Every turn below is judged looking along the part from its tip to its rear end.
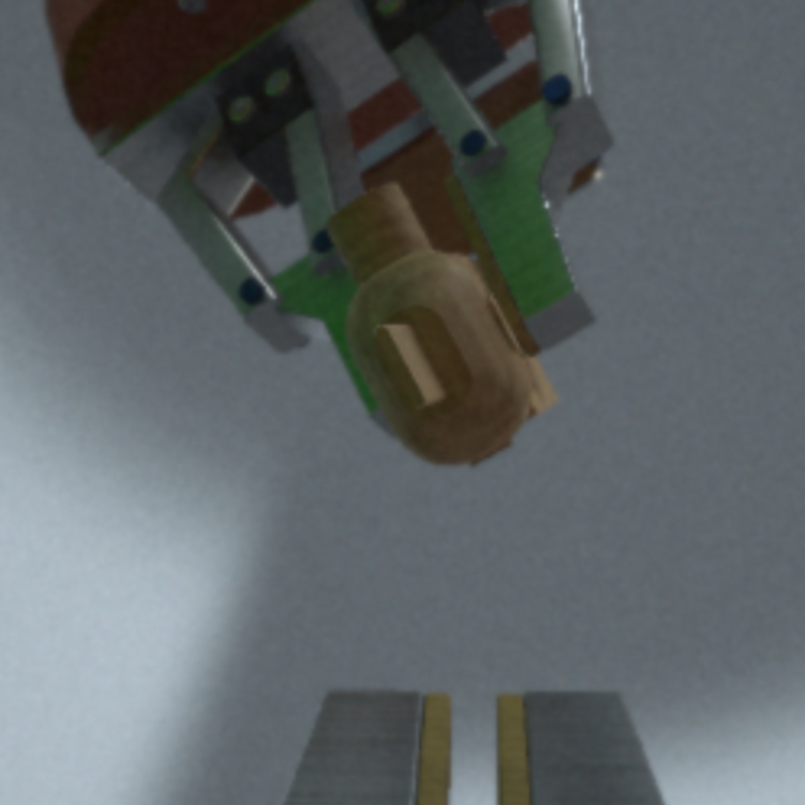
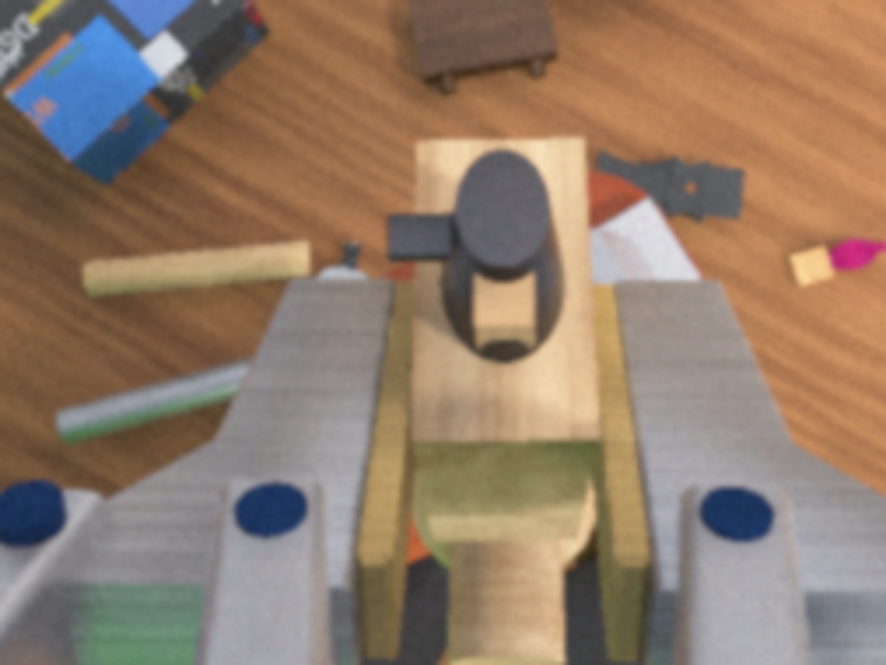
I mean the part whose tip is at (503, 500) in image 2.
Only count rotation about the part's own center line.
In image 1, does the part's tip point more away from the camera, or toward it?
toward
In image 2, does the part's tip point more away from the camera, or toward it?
away
